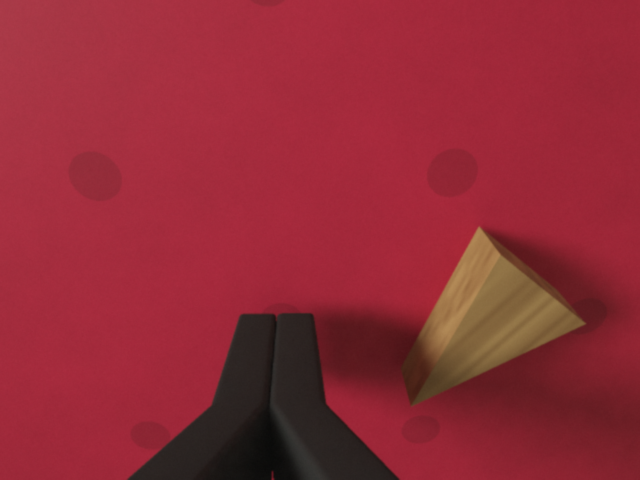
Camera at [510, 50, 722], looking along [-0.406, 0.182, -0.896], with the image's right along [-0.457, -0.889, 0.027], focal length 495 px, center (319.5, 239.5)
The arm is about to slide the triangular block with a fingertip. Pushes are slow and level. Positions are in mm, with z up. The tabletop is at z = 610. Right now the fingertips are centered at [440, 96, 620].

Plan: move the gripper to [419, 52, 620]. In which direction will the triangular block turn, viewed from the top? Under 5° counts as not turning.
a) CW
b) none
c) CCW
c

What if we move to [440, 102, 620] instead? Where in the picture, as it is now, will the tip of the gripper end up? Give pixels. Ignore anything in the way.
[255, 360]
